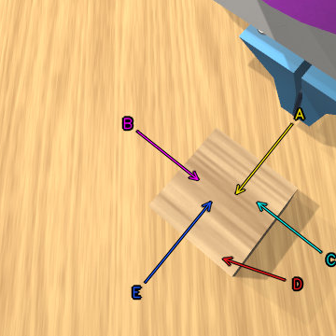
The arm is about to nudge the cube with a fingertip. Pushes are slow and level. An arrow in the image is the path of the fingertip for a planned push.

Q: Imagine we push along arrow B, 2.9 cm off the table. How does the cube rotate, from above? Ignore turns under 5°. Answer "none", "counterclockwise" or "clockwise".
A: none

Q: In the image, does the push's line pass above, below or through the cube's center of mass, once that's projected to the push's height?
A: Through it

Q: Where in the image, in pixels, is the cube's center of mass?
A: (226, 206)

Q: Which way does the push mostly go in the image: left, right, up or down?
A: right

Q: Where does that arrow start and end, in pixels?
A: From (137, 131) to (197, 179)
